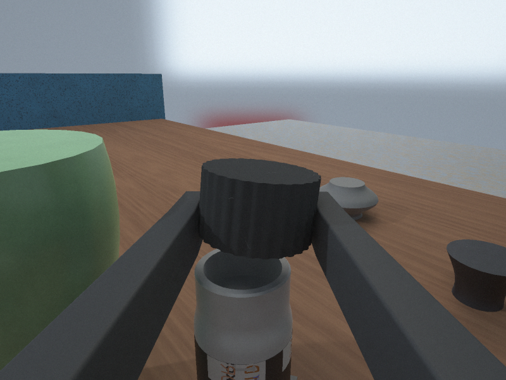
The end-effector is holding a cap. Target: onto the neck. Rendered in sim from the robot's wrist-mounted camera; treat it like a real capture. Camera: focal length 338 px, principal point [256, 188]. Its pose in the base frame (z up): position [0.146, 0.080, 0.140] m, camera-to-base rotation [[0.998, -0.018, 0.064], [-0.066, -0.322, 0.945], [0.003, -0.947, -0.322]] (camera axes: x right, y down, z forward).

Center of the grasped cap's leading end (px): [254, 233]
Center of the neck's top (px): [242, 266]
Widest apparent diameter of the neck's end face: 93 px
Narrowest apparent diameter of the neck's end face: 50 px
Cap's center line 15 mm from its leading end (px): [259, 193]
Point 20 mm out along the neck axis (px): [242, 216]
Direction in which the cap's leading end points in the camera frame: [-0.10, 0.96, 0.25]
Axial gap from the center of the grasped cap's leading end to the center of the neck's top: 14.0 mm
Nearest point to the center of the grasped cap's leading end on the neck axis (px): [242, 232]
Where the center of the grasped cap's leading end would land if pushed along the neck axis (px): [254, 267]

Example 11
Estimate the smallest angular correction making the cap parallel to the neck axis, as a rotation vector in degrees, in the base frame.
[4, -6, 0]

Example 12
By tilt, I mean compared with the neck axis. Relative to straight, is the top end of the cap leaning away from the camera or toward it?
It leans 4.2 degrees away from the camera.

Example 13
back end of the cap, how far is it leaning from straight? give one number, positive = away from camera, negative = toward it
+4.2°

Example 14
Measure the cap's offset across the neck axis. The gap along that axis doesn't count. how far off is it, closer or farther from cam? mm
closer, 1.1 mm

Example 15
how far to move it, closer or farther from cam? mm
farther, 1.1 mm

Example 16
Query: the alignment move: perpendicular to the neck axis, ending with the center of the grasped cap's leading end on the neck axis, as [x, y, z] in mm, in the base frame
[-4.4, 1.3, 0.0]

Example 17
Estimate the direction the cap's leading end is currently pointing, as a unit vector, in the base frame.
[-0.10, -0.07, -0.99]

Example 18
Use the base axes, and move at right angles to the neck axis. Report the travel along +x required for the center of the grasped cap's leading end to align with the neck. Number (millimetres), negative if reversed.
-4.4

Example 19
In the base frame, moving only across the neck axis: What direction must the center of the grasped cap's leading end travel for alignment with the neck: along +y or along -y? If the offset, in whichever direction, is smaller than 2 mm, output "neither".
neither

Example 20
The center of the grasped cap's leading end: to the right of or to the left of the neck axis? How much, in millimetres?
Right, 4.4 mm

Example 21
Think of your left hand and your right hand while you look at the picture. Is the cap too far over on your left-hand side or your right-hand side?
It's too far over on the right-hand side.

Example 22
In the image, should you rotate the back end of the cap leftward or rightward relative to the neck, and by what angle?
Leftward, 5.6°
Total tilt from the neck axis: 7.0°
